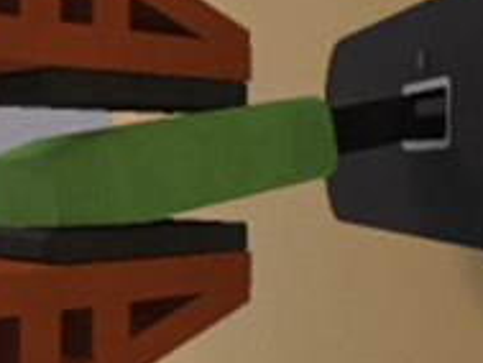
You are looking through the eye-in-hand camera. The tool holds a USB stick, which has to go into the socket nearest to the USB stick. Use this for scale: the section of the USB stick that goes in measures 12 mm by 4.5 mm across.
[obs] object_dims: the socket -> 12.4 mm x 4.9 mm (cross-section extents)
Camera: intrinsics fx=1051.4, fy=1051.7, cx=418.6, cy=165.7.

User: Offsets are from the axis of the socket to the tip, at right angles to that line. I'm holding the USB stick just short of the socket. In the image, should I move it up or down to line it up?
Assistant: up
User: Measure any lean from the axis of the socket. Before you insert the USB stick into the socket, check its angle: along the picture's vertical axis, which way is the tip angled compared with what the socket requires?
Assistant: Up
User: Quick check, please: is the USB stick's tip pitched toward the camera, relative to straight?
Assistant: No
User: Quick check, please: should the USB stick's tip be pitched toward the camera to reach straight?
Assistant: Yes
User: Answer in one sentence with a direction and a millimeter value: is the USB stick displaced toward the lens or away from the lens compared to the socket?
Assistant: It is displaced 4.9 mm away from the lens.
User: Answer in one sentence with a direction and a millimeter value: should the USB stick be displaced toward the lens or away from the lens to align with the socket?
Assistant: It should be displaced 4.9 mm toward the lens.
